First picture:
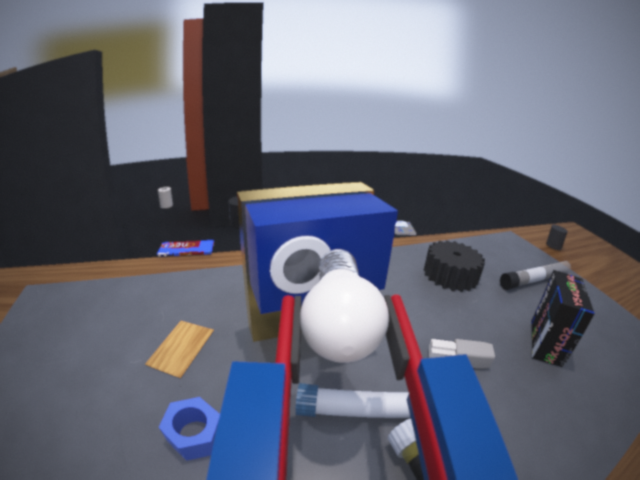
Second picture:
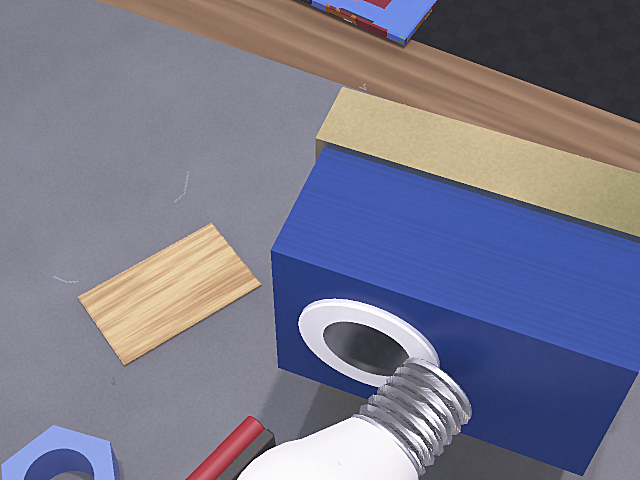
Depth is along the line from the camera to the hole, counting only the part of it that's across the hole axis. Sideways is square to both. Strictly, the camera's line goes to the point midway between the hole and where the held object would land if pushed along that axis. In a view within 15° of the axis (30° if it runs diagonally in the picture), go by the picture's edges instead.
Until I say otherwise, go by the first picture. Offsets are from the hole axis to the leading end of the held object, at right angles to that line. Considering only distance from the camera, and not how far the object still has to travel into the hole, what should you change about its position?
Move it closer to the camera

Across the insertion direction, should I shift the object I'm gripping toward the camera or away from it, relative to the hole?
I should shift it toward the camera.

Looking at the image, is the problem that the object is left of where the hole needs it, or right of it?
It's right of it.

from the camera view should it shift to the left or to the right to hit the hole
to the left

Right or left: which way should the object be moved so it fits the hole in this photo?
left

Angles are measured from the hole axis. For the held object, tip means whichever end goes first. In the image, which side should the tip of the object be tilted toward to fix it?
Left

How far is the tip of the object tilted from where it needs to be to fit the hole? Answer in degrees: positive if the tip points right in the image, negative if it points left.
+17°
